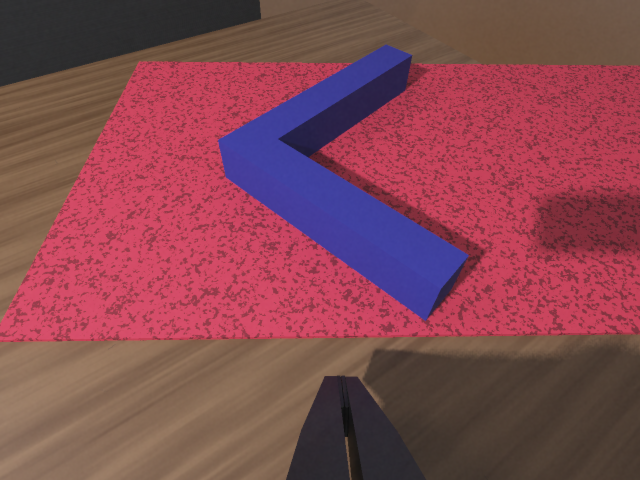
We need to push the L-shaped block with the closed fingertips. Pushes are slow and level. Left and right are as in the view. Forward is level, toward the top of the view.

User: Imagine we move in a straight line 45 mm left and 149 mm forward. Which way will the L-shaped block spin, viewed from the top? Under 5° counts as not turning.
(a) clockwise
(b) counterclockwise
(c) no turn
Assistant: a
